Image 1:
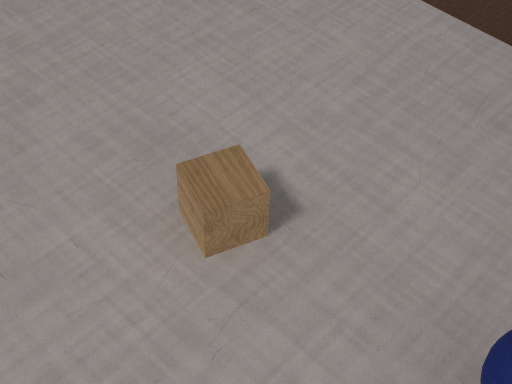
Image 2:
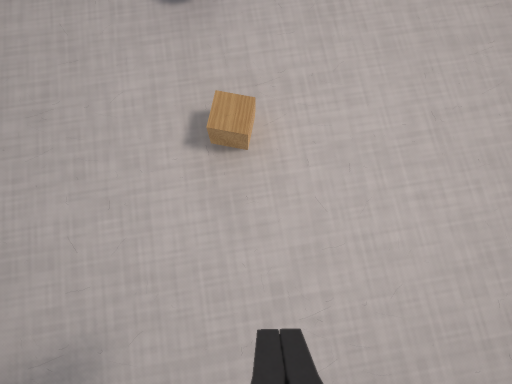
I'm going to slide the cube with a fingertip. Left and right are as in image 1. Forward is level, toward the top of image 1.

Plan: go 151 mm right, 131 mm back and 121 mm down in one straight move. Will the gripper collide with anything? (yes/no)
no
